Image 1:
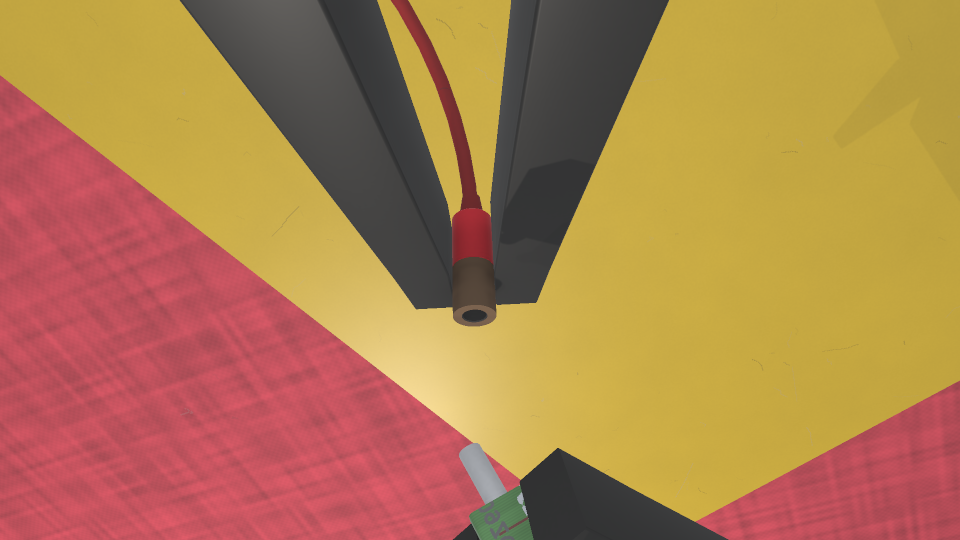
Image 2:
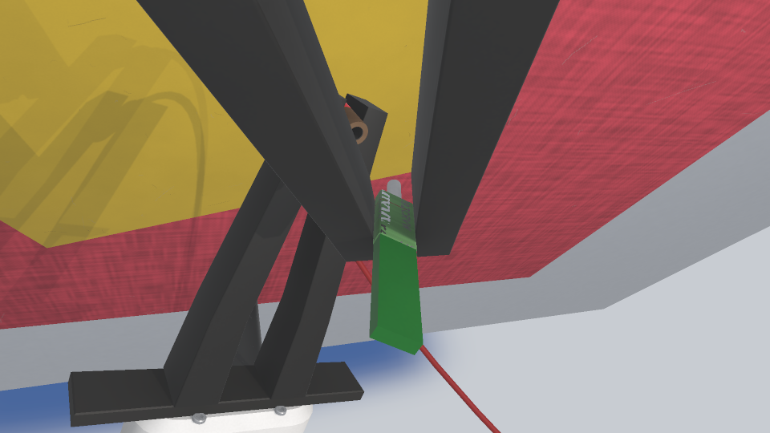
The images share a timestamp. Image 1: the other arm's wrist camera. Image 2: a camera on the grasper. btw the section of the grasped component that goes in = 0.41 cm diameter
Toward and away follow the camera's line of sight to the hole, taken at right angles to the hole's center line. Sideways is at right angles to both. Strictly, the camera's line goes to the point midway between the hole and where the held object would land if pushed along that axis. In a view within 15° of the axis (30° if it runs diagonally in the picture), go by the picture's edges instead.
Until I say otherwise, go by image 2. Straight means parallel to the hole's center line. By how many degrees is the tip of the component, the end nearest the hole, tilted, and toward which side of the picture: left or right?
17° to the right
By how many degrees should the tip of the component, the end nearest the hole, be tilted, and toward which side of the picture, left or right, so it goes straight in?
17° to the left
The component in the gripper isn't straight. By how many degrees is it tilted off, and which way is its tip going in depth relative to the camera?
22°, tip away from the camera
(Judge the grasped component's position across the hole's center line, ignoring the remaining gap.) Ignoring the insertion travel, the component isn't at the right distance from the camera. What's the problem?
It's too far from the camera.
